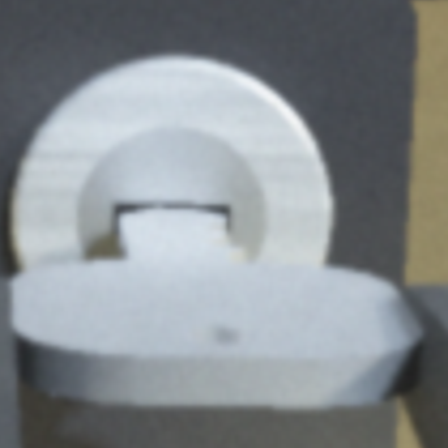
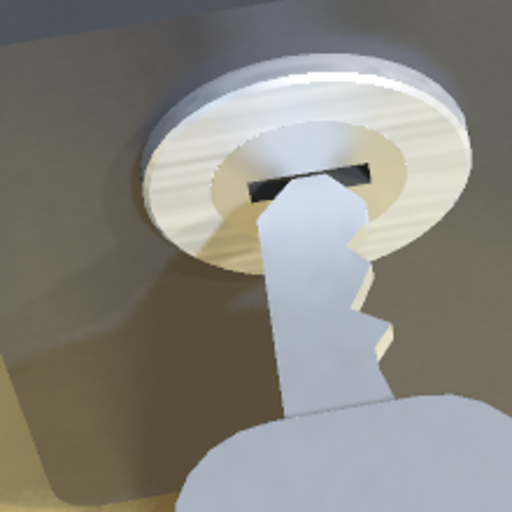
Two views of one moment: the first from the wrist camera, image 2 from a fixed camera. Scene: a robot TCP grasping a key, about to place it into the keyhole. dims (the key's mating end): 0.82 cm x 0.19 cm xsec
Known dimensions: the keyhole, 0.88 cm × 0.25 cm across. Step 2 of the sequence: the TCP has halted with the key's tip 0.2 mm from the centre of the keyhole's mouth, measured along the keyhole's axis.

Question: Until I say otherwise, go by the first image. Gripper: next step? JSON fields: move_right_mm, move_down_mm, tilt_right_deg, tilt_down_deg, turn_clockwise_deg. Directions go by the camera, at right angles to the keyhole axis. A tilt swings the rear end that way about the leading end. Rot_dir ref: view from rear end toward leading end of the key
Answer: {"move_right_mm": 0.0, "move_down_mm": -0.1, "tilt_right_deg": 0, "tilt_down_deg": 0, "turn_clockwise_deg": 0}
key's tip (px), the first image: (172, 220)
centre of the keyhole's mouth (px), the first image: (171, 219)
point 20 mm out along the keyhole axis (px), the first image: (192, 280)
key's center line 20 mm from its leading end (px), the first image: (193, 282)
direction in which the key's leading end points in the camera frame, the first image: [0.01, -0.23, 0.97]
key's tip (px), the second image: (310, 184)
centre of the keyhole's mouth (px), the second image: (309, 182)
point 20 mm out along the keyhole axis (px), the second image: (345, 414)
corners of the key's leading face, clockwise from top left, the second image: (292, 179), (326, 173), (329, 189), (295, 195)
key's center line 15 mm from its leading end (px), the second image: (337, 355)
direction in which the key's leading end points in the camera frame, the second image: [-0.19, -0.79, 0.58]
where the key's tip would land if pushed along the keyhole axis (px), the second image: (310, 182)
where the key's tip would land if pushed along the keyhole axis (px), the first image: (172, 220)
